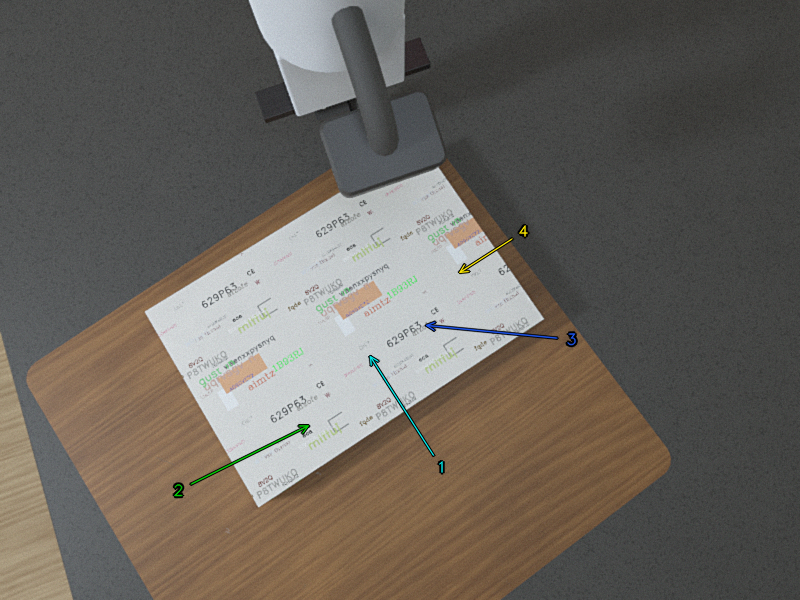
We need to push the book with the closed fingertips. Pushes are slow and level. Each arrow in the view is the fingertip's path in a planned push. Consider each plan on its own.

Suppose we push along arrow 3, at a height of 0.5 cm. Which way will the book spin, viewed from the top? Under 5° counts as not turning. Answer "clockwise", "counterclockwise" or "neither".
counterclockwise

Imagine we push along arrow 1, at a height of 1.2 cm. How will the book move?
It slides along with almost no turn.

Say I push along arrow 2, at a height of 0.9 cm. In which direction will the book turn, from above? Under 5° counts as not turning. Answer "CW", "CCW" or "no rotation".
CCW
